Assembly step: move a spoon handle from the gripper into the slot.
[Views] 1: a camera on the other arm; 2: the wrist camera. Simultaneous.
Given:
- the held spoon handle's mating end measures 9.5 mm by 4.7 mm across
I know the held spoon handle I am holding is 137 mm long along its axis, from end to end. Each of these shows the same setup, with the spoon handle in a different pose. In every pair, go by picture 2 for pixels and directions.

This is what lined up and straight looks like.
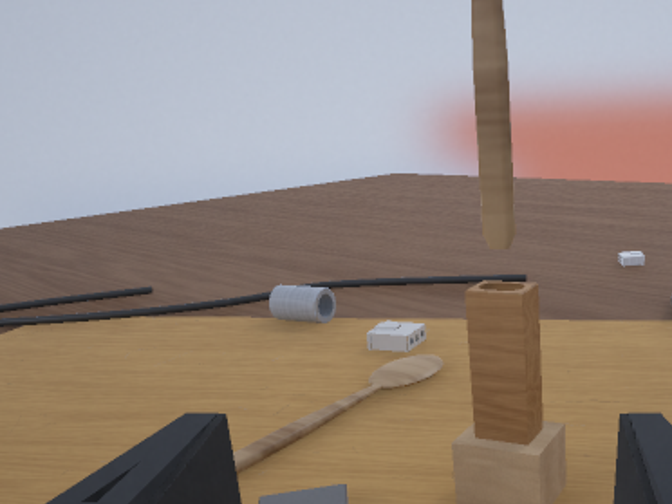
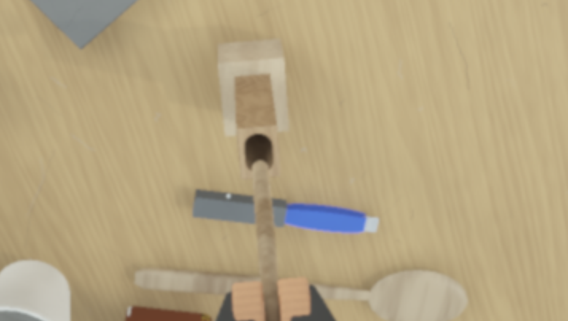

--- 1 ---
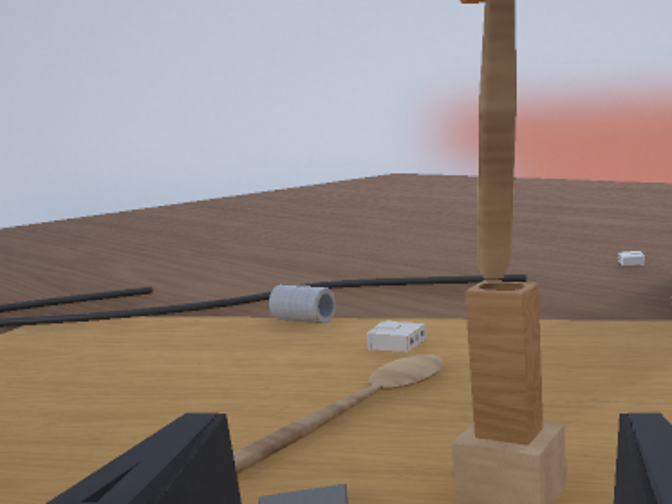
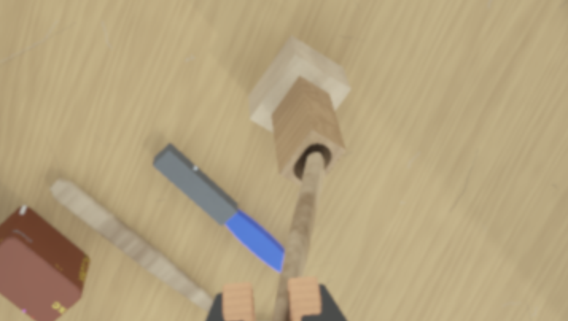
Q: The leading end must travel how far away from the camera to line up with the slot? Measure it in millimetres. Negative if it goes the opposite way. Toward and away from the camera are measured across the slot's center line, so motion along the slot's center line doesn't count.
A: 2

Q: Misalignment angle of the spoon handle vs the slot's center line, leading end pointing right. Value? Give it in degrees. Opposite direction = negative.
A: 12

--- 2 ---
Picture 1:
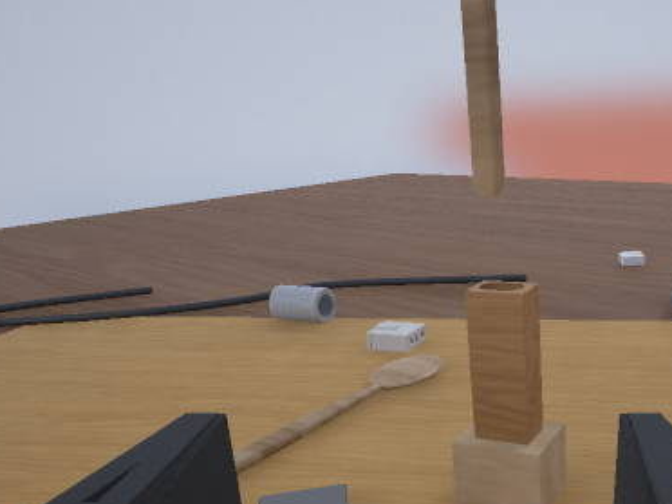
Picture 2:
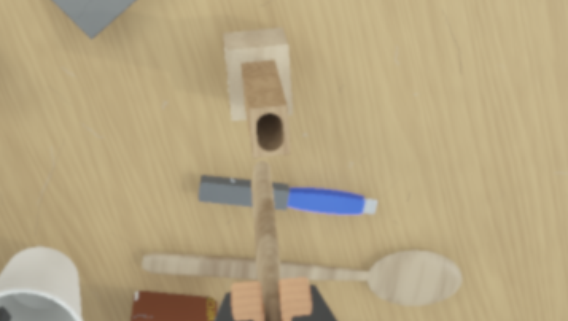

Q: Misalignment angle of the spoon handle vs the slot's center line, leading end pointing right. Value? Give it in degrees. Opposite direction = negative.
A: 2
